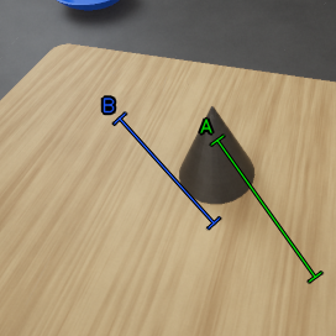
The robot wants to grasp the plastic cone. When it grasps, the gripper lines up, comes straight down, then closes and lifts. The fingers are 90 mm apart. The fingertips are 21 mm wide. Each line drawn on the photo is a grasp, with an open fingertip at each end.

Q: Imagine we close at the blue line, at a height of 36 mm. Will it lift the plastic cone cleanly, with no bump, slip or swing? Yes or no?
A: No
